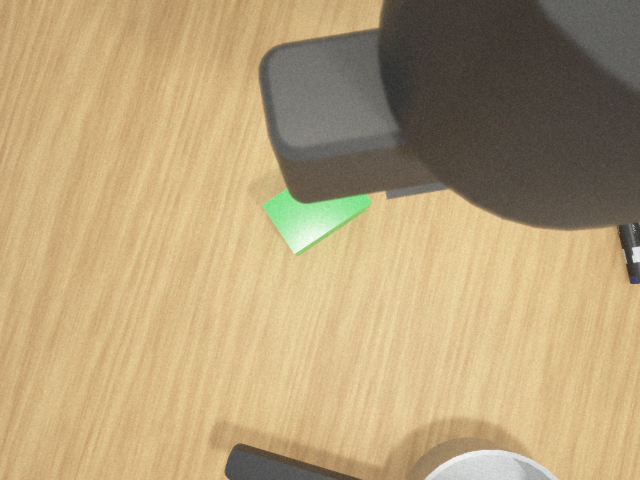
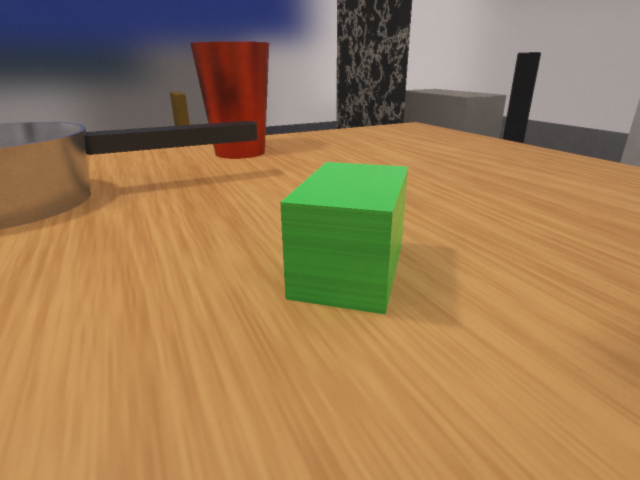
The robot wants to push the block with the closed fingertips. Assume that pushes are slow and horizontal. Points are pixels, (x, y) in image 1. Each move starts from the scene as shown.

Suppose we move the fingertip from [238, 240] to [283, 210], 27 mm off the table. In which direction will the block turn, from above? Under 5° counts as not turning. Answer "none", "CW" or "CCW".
CW

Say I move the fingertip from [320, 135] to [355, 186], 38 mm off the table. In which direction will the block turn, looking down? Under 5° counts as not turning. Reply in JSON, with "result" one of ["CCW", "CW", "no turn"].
{"result": "CW"}

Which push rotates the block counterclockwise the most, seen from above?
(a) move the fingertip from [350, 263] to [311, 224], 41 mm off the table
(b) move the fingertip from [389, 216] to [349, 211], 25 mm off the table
(b)

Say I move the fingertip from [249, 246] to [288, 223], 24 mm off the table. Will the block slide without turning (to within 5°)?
Yes.
